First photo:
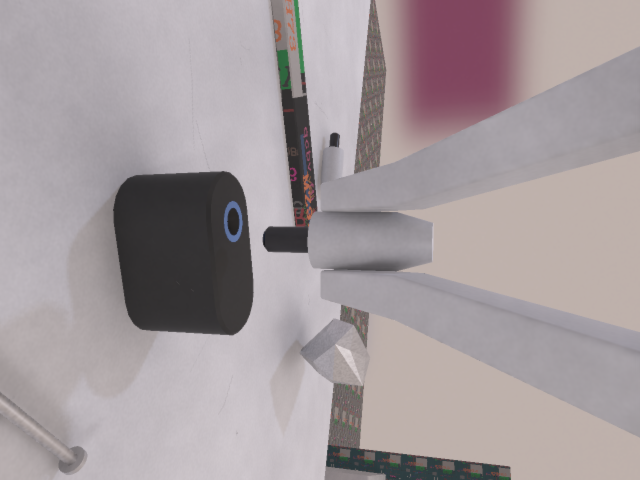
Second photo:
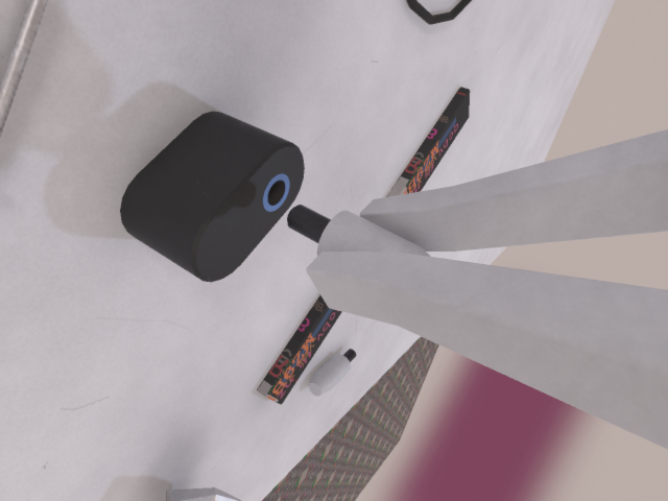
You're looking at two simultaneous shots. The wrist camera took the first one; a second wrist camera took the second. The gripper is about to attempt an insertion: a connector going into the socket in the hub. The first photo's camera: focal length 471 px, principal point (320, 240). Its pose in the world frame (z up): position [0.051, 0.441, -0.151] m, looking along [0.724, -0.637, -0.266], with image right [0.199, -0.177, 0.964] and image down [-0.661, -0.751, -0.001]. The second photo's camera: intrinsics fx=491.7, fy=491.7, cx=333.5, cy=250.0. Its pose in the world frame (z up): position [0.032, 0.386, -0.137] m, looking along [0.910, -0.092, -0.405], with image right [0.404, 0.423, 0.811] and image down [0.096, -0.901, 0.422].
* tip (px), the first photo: (266, 239)
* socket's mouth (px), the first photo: (233, 221)
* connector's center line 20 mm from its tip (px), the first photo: (358, 241)
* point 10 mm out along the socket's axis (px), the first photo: (276, 221)
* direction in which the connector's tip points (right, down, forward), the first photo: [-0.96, -0.02, 0.26]
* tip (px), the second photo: (293, 214)
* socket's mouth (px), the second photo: (276, 192)
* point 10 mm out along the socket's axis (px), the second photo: (312, 210)
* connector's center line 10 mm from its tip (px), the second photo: (331, 235)
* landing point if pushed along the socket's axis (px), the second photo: (264, 200)
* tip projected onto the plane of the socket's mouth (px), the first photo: (232, 239)
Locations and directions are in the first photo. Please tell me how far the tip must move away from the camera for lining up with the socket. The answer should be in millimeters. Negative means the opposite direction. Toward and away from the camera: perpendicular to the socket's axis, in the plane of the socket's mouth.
+0.7
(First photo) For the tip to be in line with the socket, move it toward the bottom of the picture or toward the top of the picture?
up
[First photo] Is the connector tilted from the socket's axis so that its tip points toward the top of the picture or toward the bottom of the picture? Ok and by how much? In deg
1 degree up
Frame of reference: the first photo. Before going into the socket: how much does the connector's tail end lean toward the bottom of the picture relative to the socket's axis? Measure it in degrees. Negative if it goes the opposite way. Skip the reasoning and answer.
+1
